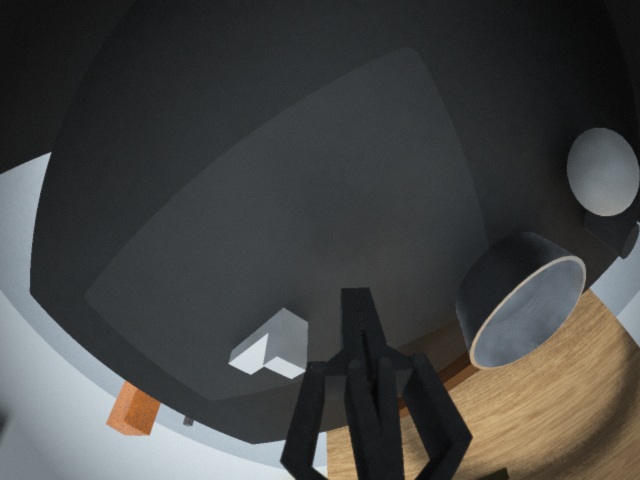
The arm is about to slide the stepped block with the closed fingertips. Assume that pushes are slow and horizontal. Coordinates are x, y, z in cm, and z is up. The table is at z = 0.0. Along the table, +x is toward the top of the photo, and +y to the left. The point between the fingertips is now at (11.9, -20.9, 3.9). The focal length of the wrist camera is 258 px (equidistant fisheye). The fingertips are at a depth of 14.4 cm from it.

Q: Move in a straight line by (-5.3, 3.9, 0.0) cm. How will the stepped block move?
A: It slides along with almost no turn.

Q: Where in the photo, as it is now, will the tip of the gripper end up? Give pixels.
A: (292, 356)
